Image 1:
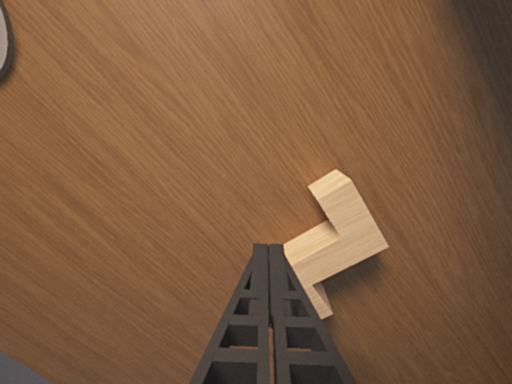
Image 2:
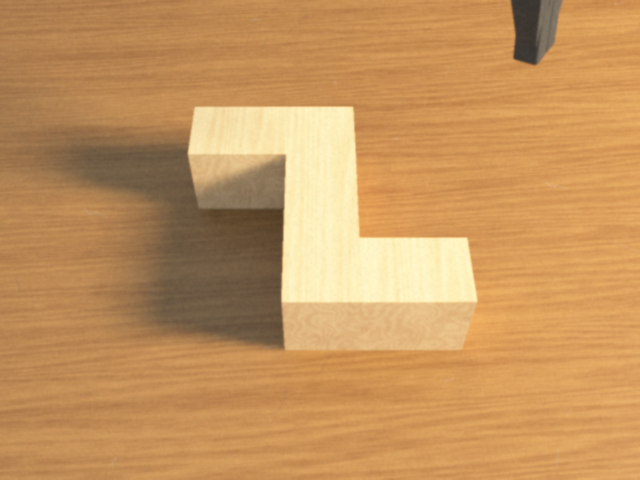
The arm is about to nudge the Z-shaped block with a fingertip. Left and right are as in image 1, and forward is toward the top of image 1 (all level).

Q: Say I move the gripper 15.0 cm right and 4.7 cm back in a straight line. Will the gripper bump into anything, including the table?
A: No
